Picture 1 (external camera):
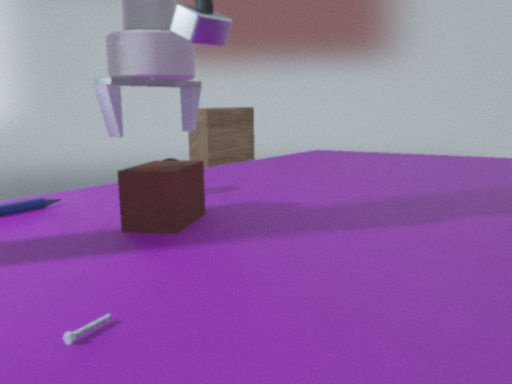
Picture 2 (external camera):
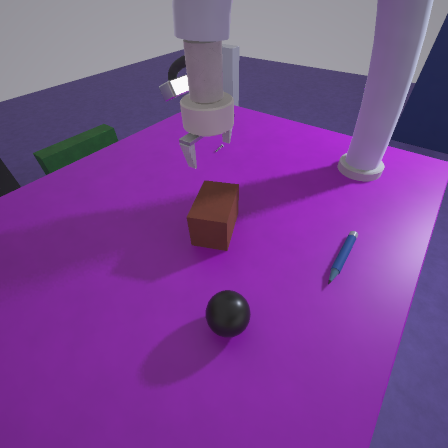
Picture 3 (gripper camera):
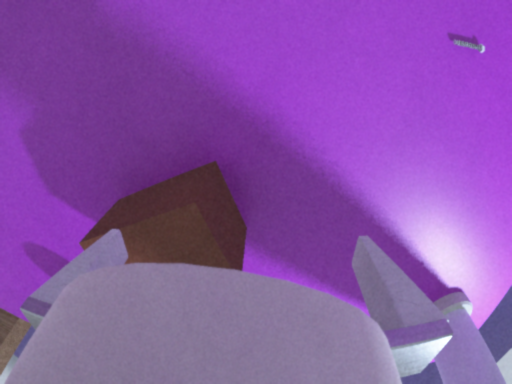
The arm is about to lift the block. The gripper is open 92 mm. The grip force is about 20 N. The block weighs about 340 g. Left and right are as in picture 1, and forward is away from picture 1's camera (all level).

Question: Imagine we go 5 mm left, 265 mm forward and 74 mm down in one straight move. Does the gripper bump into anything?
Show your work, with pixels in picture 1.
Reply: Path of the gripper's tip: (155, 133) to (190, 173)
Height above the table: 103 mm to 29 mm
After 145 mm, a finger hits the block at (146, 163).
Answer: Yes
